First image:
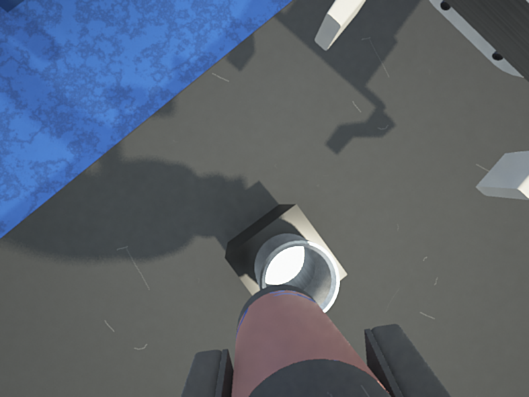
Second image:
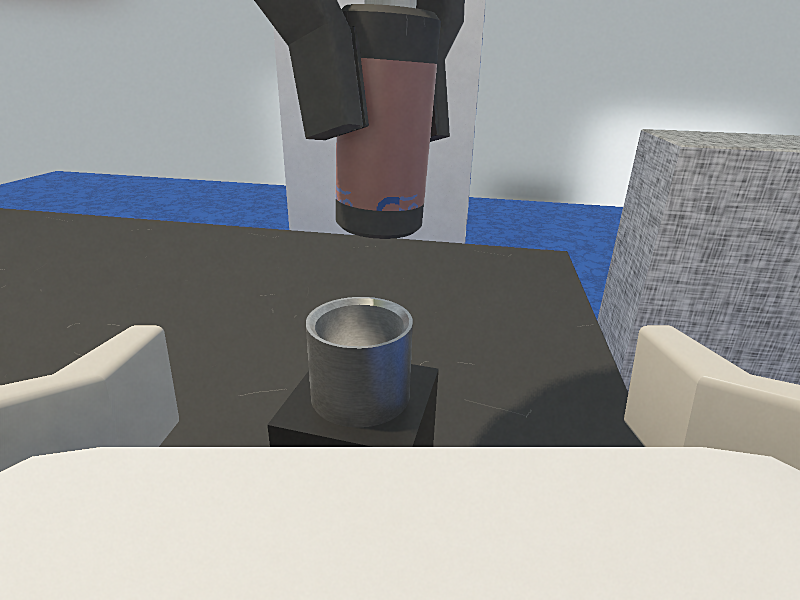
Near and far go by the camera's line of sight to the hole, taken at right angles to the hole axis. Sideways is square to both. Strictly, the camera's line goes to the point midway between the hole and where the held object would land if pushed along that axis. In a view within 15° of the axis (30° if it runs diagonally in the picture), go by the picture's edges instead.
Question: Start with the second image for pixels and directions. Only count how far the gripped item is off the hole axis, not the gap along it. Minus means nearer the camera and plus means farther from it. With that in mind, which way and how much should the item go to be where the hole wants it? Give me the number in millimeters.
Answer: -15.2 mm
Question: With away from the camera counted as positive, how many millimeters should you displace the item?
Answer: -15.2 mm
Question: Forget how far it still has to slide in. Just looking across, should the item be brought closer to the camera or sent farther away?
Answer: closer
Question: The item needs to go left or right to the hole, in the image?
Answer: Left
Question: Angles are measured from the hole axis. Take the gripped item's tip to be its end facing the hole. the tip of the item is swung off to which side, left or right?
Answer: left
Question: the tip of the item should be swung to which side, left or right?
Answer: right
